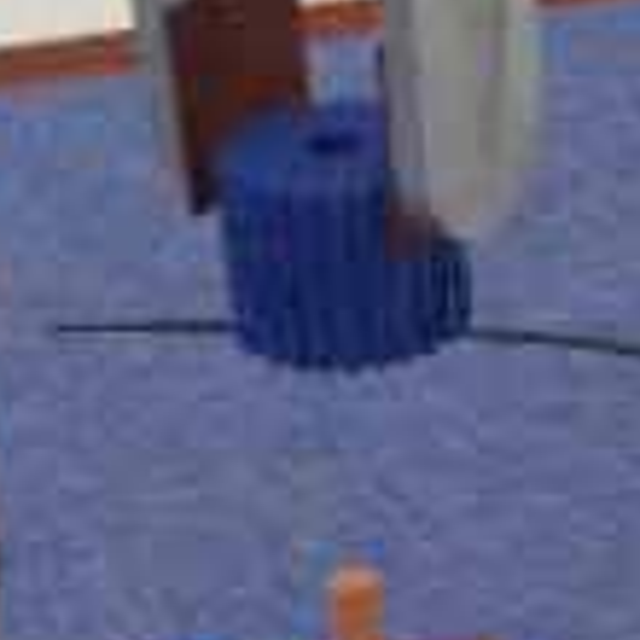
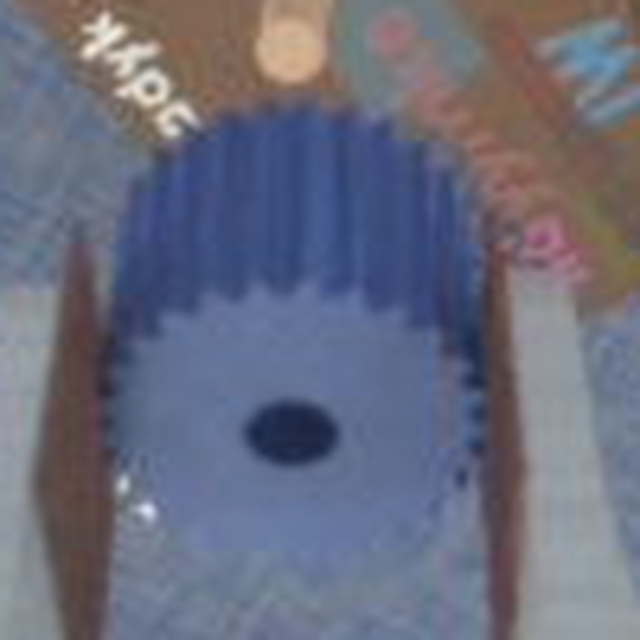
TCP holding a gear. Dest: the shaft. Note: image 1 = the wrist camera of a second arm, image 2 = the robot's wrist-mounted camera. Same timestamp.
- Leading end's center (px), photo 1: (353, 318)
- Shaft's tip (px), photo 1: (351, 579)
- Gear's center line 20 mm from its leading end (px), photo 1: (336, 149)
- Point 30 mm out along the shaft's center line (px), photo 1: (335, 333)
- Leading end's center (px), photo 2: (295, 242)
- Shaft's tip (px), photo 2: (290, 51)
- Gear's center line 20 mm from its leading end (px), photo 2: (291, 430)
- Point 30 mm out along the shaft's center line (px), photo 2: (261, 226)
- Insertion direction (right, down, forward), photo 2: [0.06, -0.61, 0.79]
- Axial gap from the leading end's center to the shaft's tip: 32.2 mm
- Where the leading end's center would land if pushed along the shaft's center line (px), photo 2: (321, 51)
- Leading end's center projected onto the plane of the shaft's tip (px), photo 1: (371, 584)

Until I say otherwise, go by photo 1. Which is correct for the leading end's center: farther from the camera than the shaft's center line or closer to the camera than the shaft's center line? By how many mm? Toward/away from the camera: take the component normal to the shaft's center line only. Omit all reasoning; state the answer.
Closer, 1.7 mm

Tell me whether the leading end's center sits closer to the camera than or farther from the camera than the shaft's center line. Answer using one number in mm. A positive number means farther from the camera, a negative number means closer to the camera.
-1.7

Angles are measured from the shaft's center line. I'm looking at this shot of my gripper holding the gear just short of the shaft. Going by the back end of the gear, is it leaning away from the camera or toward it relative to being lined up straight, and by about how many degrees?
Toward the camera, 7.7°

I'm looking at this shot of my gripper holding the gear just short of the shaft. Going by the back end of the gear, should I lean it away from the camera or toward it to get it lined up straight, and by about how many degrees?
Away from the camera, 7.7°
